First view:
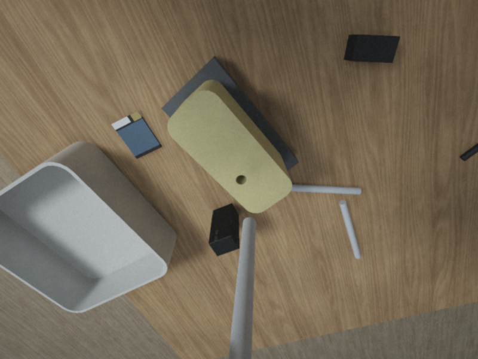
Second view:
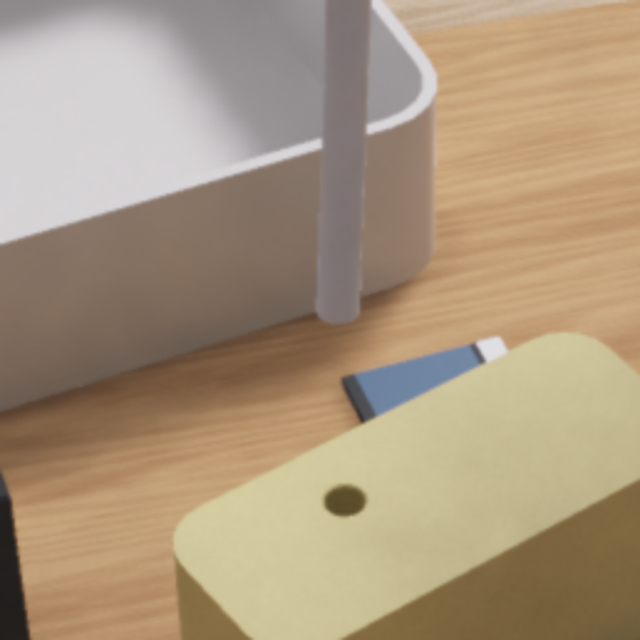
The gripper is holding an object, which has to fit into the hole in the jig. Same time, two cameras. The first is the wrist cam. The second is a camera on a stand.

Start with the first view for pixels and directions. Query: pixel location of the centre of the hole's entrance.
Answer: (241, 180)
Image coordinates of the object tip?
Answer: (249, 222)
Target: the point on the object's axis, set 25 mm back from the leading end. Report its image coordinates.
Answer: (246, 260)
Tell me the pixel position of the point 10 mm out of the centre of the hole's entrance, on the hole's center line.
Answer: (241, 188)
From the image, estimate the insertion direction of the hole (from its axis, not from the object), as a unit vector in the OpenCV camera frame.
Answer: [-0.03, -0.48, 0.87]
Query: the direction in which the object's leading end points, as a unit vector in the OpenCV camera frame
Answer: [0.06, -0.45, 0.89]
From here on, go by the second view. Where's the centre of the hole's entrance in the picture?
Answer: (344, 500)
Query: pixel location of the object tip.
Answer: (338, 311)
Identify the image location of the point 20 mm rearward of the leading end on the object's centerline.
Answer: (341, 197)
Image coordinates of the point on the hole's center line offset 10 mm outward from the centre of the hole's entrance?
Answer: (343, 454)
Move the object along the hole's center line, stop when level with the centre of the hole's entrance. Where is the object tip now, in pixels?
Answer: (342, 514)
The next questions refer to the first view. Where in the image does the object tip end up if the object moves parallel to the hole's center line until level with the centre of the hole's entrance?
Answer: (246, 180)
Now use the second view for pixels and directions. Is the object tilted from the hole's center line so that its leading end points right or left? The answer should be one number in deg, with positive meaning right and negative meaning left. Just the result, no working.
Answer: -3
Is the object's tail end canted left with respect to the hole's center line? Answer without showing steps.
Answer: No
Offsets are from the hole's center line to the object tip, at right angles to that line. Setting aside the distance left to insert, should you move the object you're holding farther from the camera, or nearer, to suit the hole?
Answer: Farther
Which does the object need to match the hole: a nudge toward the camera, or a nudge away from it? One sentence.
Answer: It needs a nudge away from the camera.
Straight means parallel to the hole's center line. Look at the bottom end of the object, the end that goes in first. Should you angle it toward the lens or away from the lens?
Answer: away
